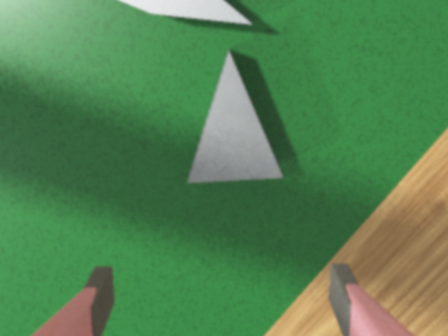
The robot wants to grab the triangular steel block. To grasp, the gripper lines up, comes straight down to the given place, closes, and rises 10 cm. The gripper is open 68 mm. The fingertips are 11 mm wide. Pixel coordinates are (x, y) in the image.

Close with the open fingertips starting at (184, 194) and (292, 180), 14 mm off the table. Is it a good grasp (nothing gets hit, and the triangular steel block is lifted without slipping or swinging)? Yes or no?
No
